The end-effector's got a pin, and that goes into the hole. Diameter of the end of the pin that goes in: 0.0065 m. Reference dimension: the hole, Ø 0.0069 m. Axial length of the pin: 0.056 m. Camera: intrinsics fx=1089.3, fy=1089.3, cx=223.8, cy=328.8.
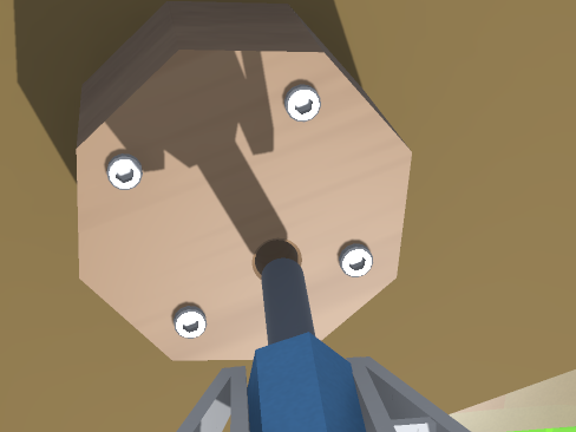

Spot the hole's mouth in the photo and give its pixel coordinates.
(277,261)

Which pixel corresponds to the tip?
(282,277)

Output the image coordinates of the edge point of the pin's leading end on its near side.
(276,259)

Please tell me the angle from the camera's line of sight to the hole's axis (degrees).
25

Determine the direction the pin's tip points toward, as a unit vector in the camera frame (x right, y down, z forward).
[-0.01, -0.46, 0.89]

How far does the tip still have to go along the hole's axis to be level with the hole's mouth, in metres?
0.0063 m

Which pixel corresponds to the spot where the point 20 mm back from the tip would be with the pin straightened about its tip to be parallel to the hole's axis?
(303,338)

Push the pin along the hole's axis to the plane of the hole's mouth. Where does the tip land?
(276,261)

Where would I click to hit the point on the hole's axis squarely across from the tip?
(282,278)

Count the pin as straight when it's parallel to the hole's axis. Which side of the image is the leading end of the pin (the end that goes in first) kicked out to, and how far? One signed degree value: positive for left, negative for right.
-4°

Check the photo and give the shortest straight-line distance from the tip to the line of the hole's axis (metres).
0.0001
